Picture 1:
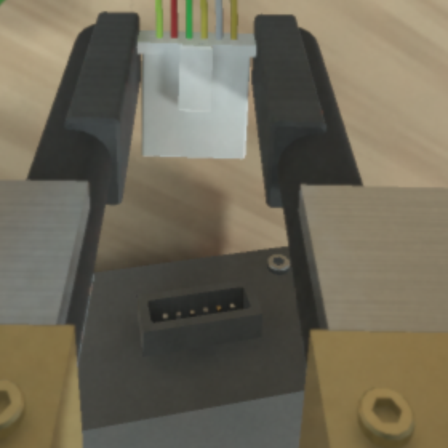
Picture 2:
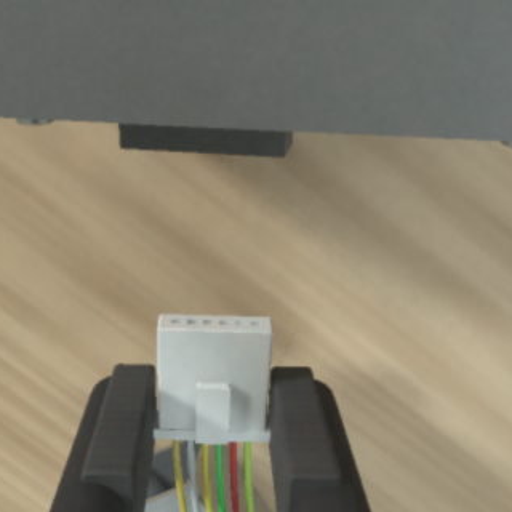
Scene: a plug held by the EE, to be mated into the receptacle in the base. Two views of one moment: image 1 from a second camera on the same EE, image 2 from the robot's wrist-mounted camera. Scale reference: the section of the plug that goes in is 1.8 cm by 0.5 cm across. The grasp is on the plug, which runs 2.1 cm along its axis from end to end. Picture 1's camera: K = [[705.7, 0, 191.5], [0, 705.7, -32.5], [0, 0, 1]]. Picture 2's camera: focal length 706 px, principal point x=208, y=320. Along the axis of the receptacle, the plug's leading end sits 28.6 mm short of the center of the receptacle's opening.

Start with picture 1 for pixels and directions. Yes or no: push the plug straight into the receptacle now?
No. Tilt the plug's tail end 3 degrees closer to the camera, pivoting on its leading end. Roll it 12 degrees counterclockwise, as seen from its tail end. Shift the plug 1.3 mm right and 5.8 mm closer to the camera. Then guide it straight in.
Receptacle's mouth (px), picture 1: x=199, y=304
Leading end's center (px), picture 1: x=193, y=150
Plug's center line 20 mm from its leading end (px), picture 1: x=196, y=45
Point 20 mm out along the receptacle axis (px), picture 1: x=200, y=213
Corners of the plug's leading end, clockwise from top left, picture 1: x=143, y=141, x=243, y=144, x=245, y=159, x=140, y=156
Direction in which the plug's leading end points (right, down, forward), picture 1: [-0.03, 0.96, 0.28]
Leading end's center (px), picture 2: x=215, y=322
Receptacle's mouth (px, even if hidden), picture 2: x=207, y=146
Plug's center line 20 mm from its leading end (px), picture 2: x=212, y=424
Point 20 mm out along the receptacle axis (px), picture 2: x=206, y=285
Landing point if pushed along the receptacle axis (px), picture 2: x=217, y=138
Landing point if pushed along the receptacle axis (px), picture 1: x=192, y=280

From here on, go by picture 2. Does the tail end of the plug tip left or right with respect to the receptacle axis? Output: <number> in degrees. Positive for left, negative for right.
1

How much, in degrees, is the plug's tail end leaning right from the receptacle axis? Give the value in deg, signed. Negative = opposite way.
-1
